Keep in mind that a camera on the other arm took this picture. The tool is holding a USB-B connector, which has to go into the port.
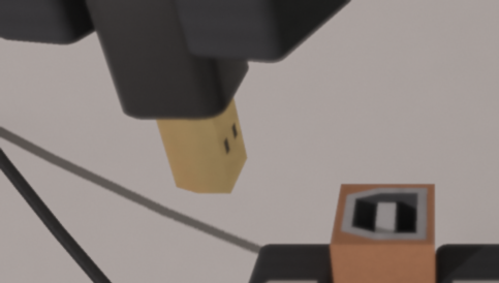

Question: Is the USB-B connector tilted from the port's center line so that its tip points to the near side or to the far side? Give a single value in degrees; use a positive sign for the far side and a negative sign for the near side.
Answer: 1
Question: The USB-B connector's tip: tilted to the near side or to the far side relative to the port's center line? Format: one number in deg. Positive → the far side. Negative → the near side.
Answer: 1
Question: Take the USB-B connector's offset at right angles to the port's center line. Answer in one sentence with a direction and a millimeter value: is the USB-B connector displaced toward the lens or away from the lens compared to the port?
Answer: It is displaced 12.3 mm away from the lens.
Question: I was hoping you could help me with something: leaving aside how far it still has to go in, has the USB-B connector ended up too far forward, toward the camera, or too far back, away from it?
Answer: back
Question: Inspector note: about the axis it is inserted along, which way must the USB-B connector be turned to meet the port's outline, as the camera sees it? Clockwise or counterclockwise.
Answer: counterclockwise
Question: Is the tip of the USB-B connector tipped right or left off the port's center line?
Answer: right
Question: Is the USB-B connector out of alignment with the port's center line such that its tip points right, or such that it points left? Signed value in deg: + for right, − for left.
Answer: 2
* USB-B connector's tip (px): (211, 176)
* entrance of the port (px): (385, 212)
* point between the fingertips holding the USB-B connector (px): (179, 17)
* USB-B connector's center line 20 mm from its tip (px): (172, 27)
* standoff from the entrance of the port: 0.3 mm
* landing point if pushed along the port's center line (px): (212, 178)
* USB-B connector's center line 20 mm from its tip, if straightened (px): (178, 24)
